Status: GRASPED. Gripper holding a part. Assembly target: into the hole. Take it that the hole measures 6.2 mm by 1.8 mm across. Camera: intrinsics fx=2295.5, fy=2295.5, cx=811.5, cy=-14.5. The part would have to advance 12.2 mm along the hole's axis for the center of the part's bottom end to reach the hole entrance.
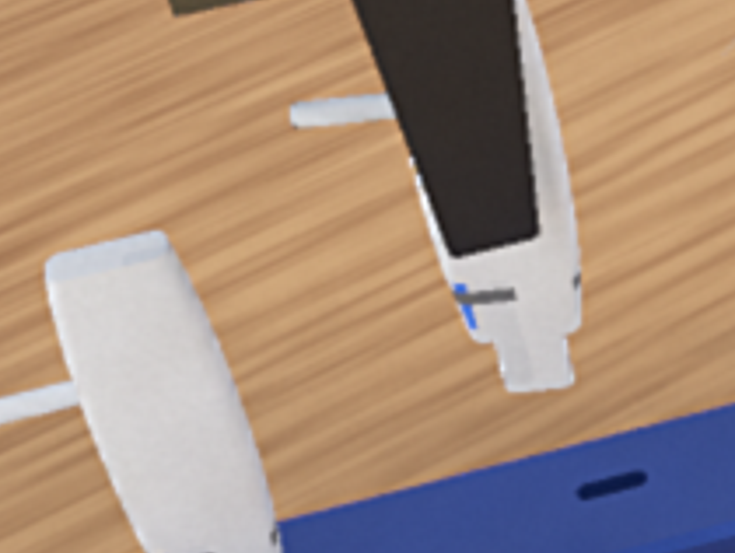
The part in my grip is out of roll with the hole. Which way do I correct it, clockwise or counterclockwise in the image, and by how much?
Counterclockwise, by 10°.
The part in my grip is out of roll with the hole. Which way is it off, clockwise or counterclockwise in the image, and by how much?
Clockwise, by 10°.
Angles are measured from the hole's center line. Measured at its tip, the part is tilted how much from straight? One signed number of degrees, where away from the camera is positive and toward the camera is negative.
+5°
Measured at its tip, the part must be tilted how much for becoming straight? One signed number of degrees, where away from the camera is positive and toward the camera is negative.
-5°
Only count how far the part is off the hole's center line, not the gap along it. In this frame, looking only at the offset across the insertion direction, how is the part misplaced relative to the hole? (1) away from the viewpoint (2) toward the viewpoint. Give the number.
1
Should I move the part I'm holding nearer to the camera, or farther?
I should move it nearer.
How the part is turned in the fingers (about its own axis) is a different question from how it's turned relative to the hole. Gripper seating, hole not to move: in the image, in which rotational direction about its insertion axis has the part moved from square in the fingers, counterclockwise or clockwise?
Clockwise
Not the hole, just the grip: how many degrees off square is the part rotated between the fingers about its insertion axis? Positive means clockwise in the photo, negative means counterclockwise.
10°
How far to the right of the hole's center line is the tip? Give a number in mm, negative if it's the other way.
-4
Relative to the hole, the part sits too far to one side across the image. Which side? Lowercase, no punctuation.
left
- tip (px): (540,383)
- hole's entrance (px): (611,485)
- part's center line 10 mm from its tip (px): (522,305)
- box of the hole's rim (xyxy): [576, 470, 647, 500]
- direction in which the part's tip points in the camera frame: [0.06, 0.74, 0.67]
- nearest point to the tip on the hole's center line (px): (591,388)
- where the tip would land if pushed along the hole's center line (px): (562,480)
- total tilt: 5°
